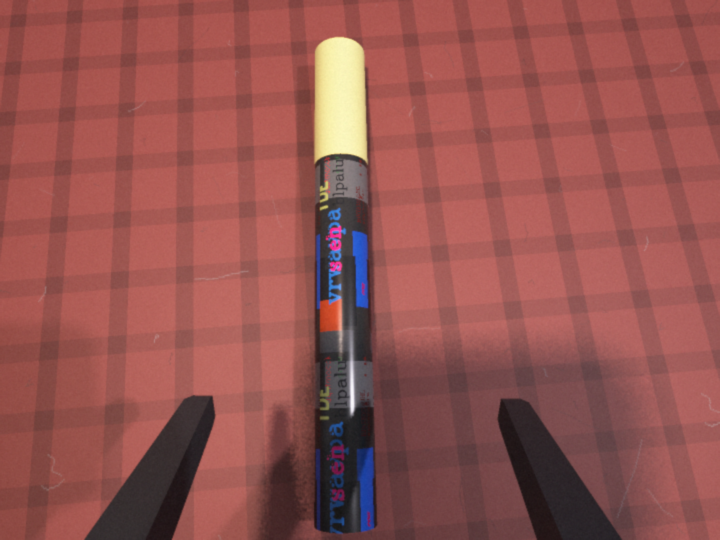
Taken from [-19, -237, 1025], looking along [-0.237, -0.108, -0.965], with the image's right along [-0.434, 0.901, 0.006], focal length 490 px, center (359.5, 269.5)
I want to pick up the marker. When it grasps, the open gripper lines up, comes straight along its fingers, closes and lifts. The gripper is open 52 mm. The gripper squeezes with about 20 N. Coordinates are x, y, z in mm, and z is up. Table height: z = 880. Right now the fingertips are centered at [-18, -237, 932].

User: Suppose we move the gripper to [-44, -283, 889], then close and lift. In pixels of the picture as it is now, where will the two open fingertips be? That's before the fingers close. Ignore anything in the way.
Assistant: [161, 249] and [340, 251]

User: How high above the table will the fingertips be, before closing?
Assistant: 9 mm

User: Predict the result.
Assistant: A finger hits the marker on the way in.

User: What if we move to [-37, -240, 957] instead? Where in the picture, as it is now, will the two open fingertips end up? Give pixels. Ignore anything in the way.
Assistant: [213, 273] and [577, 277]

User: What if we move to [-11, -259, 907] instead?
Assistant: [145, 392] and [369, 394]

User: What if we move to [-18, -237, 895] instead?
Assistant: [254, 404] and [458, 406]

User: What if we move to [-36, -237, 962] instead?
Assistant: [216, 281] and [613, 285]

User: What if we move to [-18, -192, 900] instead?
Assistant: [418, 491] and [639, 493]
